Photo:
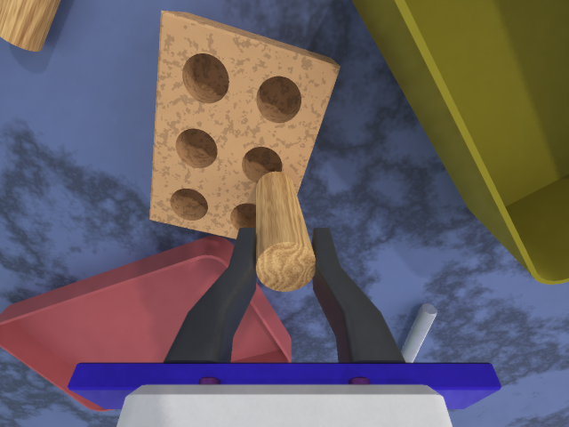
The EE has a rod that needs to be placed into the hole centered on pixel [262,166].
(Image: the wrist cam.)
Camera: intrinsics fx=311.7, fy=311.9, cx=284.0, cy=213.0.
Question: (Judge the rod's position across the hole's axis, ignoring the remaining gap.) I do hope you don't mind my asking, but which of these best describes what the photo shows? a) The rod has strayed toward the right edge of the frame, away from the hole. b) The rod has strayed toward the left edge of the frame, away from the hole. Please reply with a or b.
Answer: a
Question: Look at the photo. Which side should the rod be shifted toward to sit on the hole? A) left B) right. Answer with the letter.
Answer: A
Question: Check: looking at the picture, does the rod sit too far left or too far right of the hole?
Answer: Too far right
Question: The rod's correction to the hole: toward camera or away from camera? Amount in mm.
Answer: Toward camera, 10.1 mm.
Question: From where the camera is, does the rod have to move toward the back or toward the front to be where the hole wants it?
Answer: front
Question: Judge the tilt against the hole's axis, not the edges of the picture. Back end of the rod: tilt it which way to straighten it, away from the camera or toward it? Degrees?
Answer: Away from the camera, 6°
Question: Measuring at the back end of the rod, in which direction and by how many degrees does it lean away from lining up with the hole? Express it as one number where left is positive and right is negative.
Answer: -4°
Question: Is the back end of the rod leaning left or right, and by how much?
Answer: Right, 4°
